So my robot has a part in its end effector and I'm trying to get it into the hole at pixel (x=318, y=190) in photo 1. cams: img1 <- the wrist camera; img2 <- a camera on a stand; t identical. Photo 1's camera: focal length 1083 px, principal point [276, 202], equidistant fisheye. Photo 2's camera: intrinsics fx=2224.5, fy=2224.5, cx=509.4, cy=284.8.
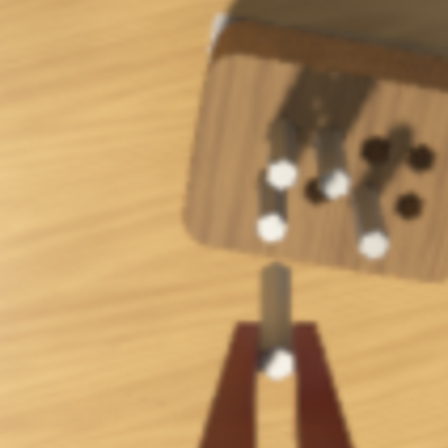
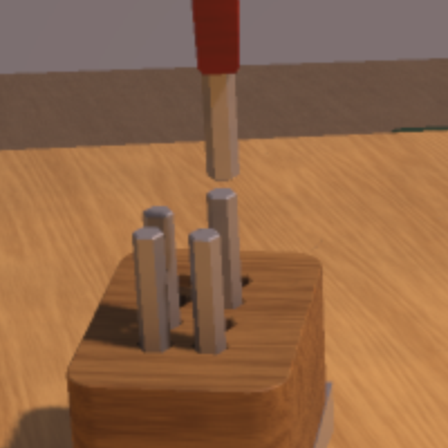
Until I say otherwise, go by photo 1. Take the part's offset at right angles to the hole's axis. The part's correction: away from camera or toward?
Toward the camera.

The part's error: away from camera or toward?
Away from the camera.

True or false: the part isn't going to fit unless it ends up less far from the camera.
True

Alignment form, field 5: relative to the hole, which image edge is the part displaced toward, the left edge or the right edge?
Left edge
